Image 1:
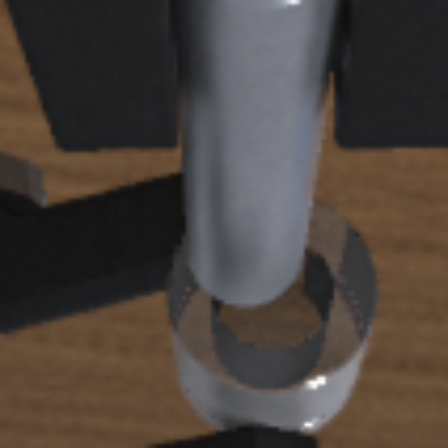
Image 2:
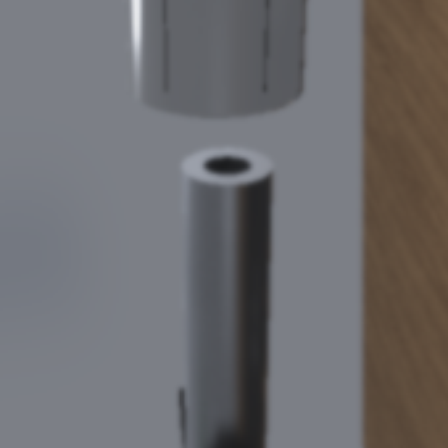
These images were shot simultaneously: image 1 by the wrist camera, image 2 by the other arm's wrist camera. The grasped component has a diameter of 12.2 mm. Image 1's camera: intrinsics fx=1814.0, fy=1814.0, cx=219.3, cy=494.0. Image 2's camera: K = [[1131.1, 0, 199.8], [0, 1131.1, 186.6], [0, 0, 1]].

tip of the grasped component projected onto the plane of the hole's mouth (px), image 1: (244, 276)
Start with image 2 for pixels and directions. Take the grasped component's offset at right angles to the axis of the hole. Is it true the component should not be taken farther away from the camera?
No
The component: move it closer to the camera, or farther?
Farther
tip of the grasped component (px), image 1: (245, 249)
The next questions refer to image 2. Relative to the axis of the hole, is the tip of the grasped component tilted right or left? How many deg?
0 deg
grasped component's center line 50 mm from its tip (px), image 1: (255, 50)
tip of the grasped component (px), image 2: (227, 165)
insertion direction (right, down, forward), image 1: [0.01, 0.17, 0.99]
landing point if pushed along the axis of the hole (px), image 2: (228, 96)
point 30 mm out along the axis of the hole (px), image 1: (279, 199)
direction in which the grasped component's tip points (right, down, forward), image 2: [-0.01, -0.91, -0.41]
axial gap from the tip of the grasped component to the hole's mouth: 9.9 mm
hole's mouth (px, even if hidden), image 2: (215, 88)
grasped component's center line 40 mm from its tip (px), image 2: (226, 411)
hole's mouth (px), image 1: (272, 289)
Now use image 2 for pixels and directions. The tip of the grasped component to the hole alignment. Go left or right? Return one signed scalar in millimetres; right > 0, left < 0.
-1.7
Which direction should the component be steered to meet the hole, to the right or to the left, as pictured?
It should be steered to the left.
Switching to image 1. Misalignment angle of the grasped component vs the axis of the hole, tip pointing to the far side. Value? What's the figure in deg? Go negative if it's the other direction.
0
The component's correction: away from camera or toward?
Toward the camera.
